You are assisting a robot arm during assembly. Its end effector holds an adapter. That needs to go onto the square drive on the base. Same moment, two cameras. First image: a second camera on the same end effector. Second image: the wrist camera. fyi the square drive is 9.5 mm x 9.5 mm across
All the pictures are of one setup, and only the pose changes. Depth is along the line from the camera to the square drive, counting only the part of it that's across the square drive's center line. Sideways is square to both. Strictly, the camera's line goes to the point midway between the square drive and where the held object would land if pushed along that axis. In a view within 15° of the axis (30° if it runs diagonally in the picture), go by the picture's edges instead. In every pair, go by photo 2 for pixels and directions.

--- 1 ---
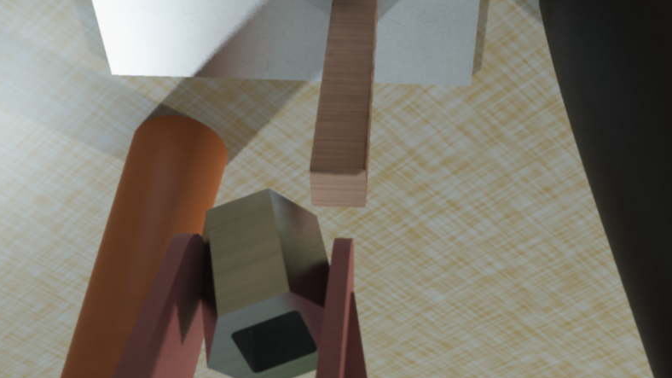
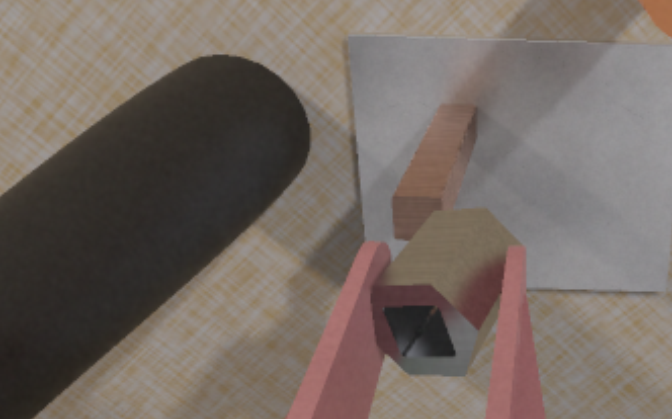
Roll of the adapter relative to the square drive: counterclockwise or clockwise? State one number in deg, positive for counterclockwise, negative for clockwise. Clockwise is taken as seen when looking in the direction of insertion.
15
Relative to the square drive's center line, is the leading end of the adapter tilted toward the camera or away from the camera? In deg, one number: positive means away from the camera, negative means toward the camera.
-11
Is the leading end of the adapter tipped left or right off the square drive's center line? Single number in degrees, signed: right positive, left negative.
12

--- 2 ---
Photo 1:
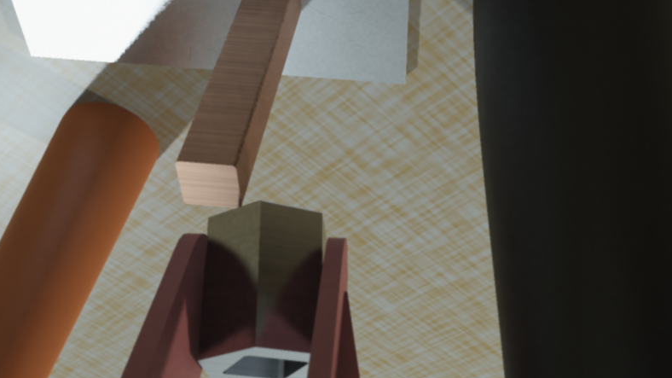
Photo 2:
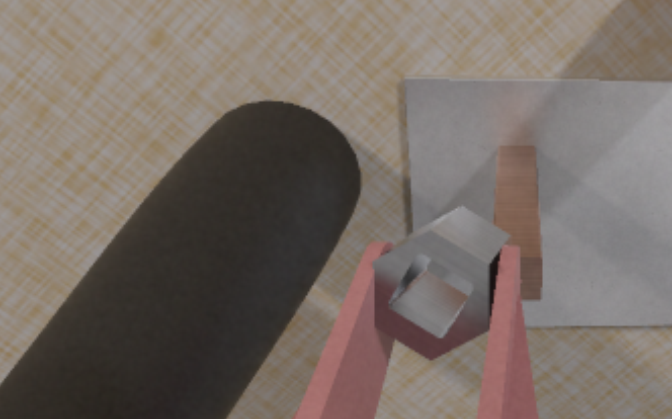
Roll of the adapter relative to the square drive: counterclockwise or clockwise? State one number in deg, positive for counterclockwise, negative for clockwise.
-29
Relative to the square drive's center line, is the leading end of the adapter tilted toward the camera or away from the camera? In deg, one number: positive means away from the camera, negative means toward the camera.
16
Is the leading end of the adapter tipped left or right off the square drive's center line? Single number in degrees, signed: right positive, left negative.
9

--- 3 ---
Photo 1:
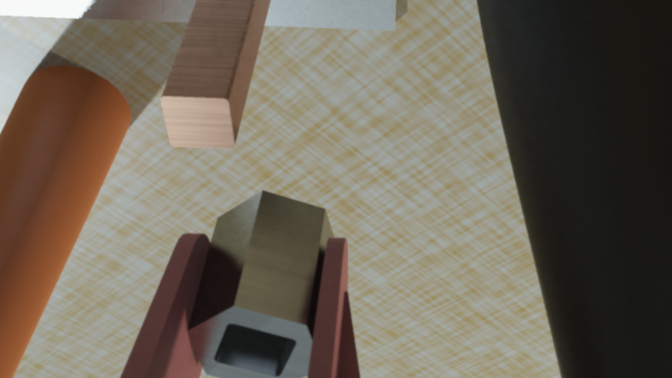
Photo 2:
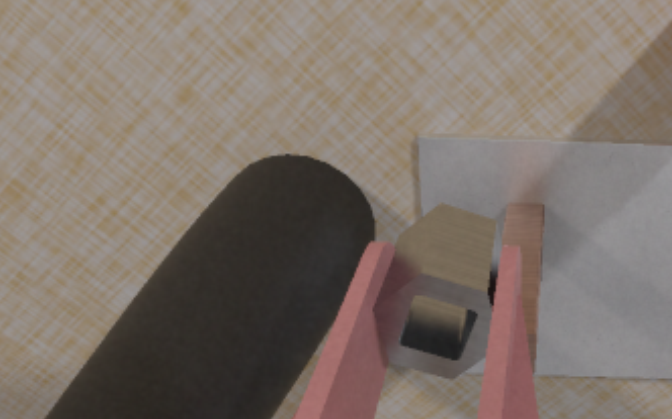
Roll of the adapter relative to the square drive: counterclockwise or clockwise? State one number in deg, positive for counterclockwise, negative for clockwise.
-19
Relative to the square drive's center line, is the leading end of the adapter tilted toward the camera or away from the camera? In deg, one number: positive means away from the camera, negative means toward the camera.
-1
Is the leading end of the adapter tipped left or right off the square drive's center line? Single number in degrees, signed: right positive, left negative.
-2

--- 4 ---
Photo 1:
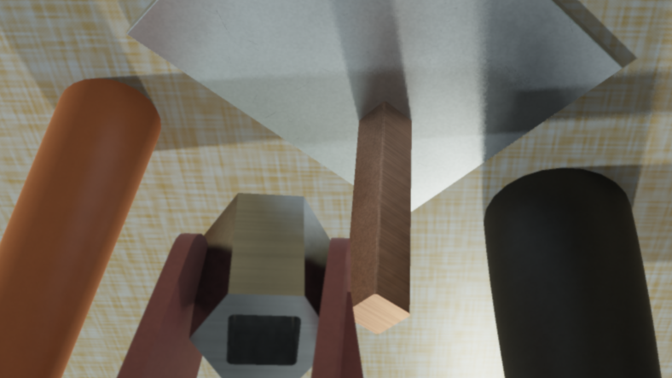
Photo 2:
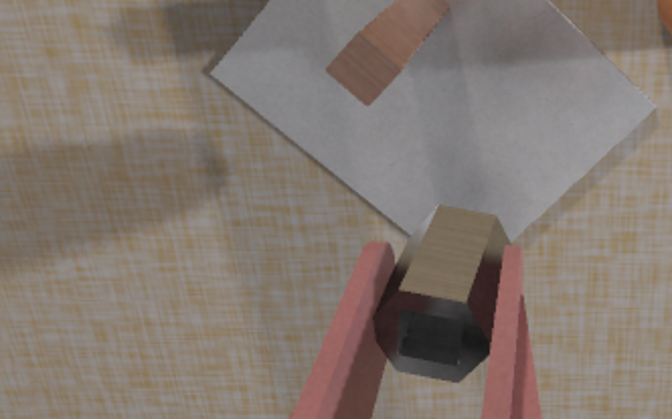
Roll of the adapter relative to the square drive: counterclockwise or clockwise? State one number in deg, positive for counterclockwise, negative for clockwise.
36
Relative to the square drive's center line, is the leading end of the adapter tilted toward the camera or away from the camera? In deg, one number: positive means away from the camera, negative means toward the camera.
-11
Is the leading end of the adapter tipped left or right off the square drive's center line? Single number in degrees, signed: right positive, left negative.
2

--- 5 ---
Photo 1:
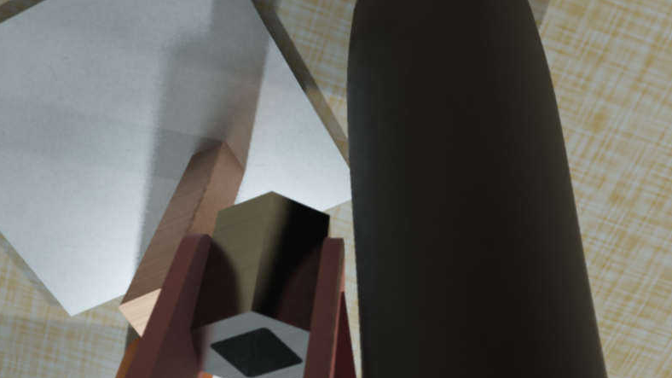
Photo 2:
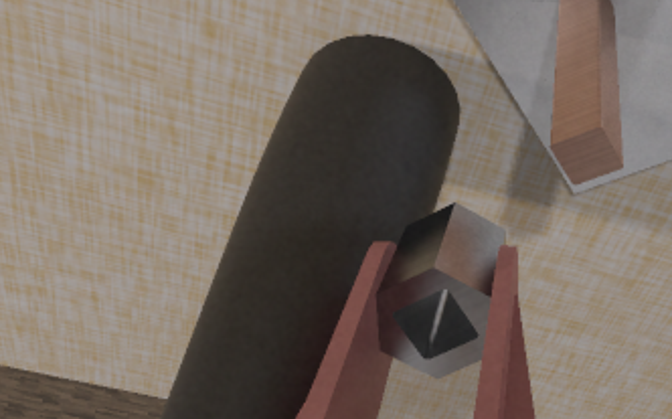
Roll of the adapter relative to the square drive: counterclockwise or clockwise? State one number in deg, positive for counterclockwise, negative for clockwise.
2
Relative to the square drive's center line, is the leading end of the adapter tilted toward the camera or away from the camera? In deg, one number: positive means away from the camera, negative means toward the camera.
16

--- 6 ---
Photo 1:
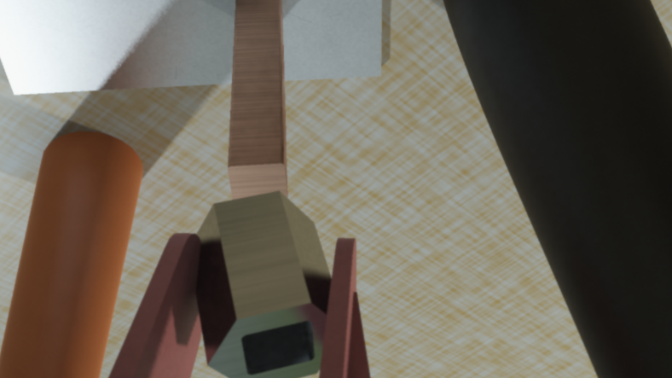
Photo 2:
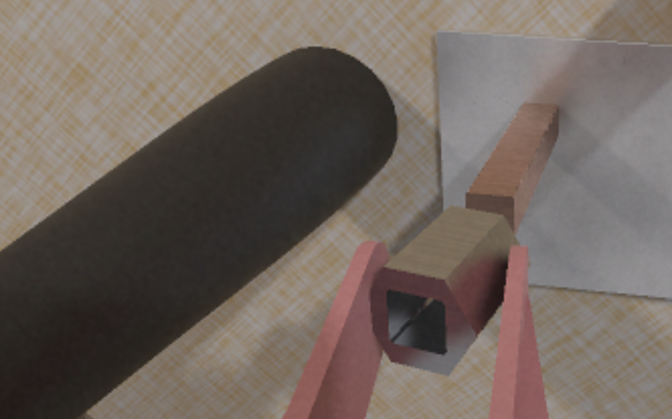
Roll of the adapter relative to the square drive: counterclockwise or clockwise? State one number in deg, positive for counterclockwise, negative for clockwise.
0
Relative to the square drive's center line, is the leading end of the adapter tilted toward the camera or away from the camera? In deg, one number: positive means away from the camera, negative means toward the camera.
-5
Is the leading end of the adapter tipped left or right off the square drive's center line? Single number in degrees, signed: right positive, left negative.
9
